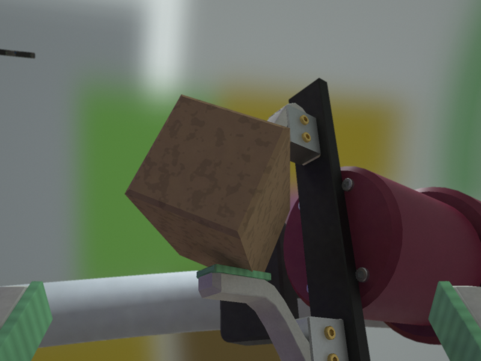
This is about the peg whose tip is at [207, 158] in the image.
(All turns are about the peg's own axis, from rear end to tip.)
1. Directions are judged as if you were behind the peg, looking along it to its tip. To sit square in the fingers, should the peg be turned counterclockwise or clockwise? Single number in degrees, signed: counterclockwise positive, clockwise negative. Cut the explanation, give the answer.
-26

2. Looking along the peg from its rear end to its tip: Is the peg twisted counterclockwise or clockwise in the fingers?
counterclockwise

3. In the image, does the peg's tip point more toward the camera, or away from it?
toward

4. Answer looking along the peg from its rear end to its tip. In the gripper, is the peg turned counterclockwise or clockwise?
counterclockwise
